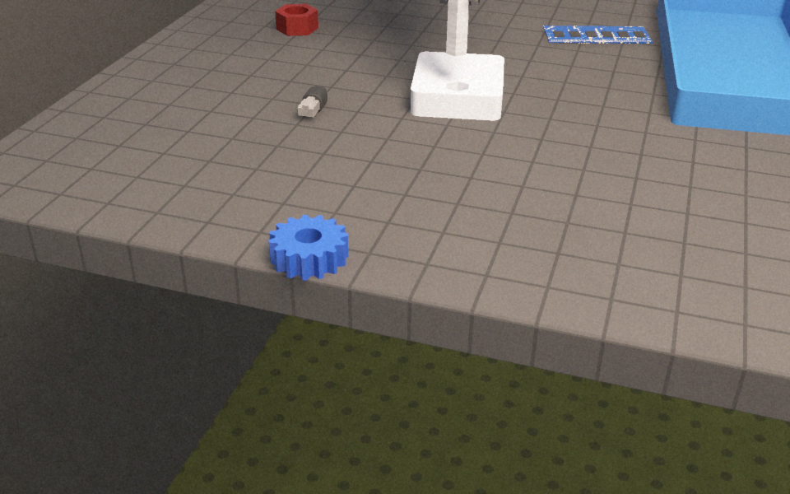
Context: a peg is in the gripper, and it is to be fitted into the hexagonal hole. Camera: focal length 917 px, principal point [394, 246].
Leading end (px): [456, 51]
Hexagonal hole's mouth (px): [457, 85]
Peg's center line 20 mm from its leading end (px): [457, 25]
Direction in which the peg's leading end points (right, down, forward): [-0.01, 0.80, 0.60]
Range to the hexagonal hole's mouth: 67.6 cm
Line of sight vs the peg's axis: 65 deg
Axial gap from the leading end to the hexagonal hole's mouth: 24.5 mm
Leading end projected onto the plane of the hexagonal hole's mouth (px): [454, 83]
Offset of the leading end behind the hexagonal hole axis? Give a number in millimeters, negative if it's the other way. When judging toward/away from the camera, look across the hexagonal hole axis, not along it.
3.1
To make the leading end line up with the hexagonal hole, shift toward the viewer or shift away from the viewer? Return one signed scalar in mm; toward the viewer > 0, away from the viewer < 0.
3.1
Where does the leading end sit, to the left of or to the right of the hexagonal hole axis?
Left
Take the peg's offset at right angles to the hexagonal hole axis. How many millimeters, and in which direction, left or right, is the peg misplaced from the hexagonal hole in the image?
1.8 mm, left
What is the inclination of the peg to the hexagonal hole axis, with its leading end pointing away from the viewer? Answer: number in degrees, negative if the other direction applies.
2
